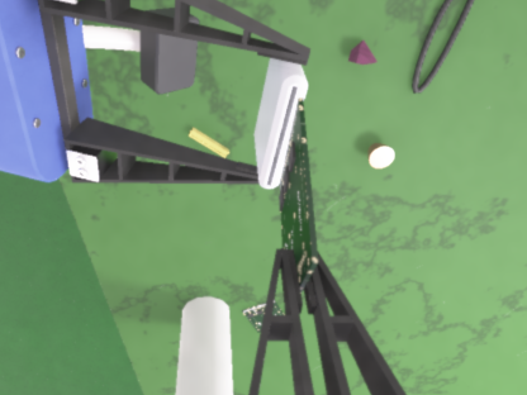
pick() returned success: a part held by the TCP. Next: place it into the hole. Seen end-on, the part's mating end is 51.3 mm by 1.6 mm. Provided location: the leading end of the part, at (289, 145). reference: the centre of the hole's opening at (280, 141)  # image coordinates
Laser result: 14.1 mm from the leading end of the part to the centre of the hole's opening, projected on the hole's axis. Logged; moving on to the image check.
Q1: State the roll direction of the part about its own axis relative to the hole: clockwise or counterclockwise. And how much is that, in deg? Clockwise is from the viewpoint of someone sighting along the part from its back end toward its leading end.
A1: Counterclockwise, 7°

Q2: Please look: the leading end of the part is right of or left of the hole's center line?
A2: Right

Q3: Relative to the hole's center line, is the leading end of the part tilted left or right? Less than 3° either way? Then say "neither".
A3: Right

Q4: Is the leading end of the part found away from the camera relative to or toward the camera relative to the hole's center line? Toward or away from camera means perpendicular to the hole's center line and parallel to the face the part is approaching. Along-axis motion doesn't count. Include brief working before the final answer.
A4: Leading end at (289, 145), hole at (280, 141)
Gap along the axis ≈ 14.1 mm
Pushed straight in, it lands at (285, 126)
Its miss has a component of 13.5 px toward the camera
Scale that way ≈ 1.94 px/mm
Offset = 13.5 / 1.94 = 7.0 mm
Answer: Toward

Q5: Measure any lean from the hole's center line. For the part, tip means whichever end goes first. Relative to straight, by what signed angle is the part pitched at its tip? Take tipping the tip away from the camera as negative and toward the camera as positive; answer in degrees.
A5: +14°

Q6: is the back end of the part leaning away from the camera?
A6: yes

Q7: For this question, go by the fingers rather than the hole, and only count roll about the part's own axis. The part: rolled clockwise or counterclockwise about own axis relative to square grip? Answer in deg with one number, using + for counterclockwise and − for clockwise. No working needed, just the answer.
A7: 0

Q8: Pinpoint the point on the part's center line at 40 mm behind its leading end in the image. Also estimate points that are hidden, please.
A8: (295, 238)

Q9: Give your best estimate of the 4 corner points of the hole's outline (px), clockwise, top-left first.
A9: (292, 86), (298, 86), (271, 185), (266, 185)

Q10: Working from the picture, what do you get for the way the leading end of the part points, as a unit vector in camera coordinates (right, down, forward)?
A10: [0.04, -0.83, 0.55]

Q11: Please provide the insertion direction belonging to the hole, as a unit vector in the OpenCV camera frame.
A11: [-0.01, -0.66, 0.75]

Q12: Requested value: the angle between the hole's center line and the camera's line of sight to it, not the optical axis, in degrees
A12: 36°

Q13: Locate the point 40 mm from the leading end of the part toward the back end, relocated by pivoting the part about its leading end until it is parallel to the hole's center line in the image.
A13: (305, 220)

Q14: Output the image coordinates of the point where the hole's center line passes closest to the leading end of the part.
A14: (284, 161)

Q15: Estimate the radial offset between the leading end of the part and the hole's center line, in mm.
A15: 7.6 mm
